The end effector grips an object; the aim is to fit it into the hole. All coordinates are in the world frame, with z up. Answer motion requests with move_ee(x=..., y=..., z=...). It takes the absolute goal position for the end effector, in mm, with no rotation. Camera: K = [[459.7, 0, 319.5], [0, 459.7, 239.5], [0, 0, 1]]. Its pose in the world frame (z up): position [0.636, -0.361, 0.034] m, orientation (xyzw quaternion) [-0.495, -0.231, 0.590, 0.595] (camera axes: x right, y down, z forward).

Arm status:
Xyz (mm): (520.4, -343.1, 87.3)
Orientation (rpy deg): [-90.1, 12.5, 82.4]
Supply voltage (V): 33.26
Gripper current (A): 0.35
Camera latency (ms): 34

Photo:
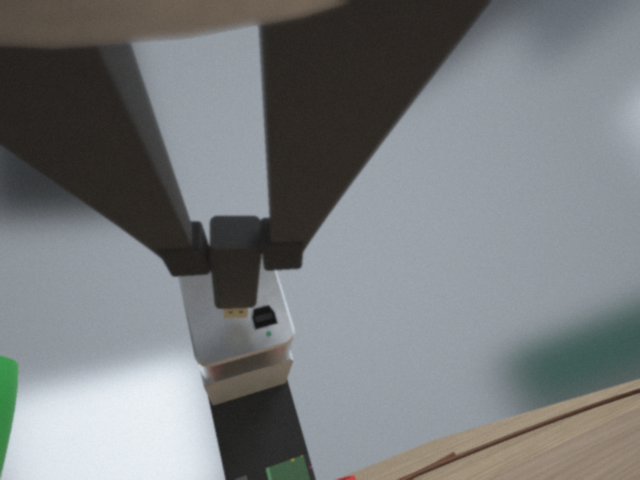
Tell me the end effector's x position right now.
520.4
